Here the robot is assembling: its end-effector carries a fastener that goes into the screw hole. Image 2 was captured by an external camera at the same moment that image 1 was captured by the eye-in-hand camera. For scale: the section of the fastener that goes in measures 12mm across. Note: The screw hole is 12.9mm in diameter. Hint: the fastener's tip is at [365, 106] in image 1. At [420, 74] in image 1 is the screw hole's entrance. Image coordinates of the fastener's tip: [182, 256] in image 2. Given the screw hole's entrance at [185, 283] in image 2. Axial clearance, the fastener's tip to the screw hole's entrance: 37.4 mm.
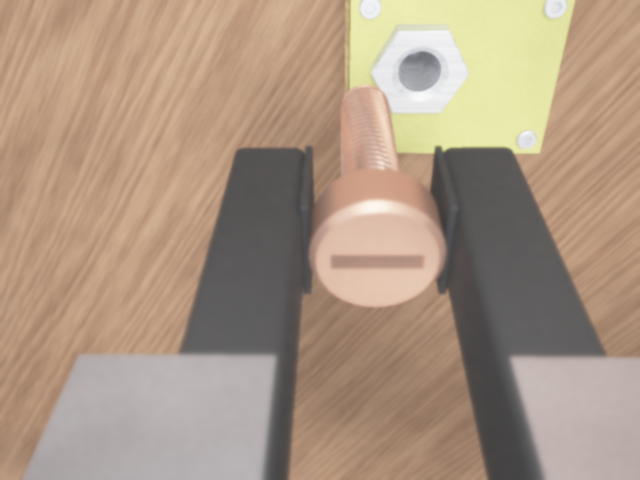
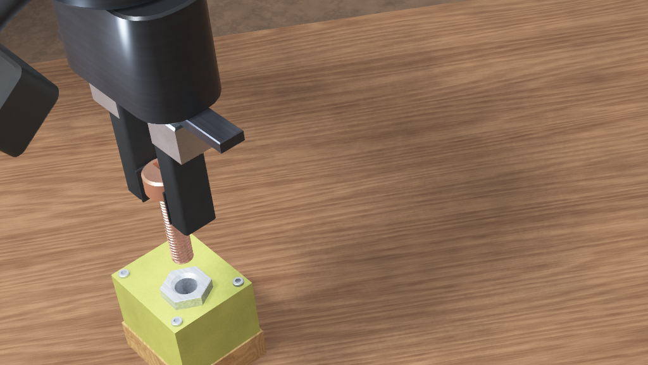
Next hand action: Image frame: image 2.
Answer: Shift the fastener 2 mm to the left and 19 mm away from the viewer. Then slide it straight in.
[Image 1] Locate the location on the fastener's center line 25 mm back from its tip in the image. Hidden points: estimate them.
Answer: [369, 158]
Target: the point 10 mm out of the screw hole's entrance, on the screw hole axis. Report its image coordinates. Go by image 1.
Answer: [423, 88]
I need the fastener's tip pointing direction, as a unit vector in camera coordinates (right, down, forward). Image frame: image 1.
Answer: [0.02, -0.61, 0.79]
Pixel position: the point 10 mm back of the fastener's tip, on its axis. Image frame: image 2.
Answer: [179, 242]
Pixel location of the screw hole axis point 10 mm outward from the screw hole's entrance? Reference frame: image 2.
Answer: [182, 270]
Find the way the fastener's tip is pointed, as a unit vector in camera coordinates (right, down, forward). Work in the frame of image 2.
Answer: [0.08, 0.77, 0.64]
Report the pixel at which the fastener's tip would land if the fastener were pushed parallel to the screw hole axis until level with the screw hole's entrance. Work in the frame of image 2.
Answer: [193, 306]
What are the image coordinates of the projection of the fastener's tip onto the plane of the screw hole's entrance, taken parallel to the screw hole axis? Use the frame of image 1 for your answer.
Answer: [361, 50]
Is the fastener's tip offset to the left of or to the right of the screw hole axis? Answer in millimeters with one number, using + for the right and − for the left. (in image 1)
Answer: -16
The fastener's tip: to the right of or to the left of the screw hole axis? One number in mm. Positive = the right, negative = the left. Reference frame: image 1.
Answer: -16
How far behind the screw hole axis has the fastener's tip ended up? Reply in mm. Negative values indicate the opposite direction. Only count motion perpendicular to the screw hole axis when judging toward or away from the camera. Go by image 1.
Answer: -11
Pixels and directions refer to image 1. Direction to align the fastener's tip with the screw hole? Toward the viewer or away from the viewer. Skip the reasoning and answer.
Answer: away
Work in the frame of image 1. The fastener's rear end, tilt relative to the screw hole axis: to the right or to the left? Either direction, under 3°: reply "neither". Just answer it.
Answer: neither
